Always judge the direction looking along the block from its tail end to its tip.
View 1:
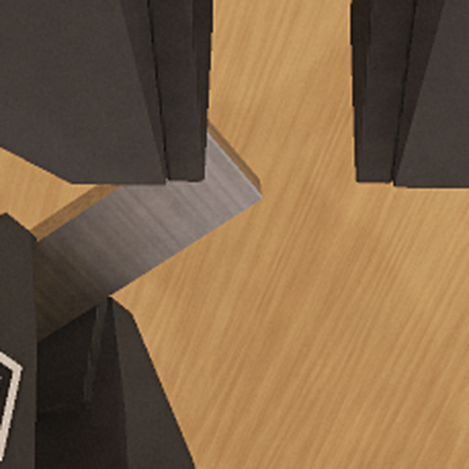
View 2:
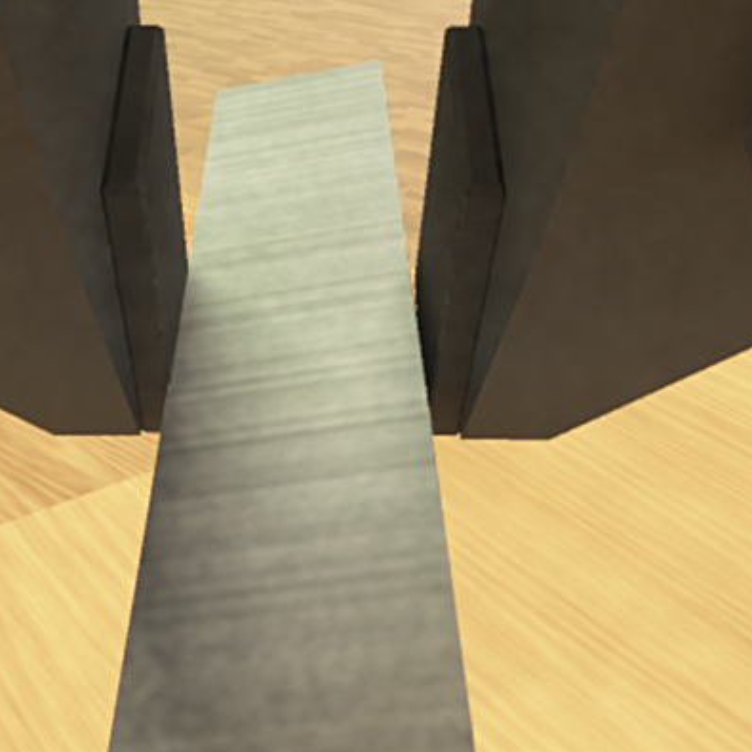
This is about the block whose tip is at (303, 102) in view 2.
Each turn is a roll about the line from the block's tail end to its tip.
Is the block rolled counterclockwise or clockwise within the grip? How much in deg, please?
11° counterclockwise
